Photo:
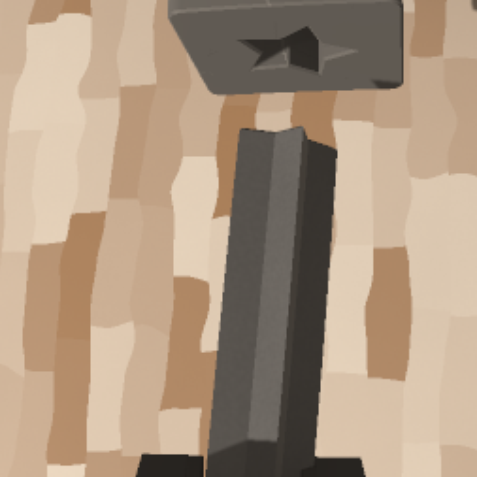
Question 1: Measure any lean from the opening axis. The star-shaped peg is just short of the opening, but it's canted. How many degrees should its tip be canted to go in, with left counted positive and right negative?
+4°
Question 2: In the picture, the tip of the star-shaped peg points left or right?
right
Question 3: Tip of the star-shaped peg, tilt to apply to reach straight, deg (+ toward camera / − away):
3°
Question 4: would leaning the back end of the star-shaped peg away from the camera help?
yes
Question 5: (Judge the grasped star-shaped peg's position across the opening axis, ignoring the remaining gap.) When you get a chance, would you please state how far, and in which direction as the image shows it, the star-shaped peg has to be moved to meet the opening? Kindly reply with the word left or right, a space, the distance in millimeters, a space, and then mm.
right 2 mm
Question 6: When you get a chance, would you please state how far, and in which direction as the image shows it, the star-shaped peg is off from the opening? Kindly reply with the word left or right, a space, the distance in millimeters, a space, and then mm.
left 2 mm
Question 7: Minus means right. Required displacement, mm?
-2 mm
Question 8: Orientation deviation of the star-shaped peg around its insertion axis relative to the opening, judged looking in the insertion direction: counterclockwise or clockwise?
clockwise
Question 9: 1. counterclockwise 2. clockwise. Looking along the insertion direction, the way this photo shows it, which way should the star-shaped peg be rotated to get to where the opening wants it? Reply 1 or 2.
1
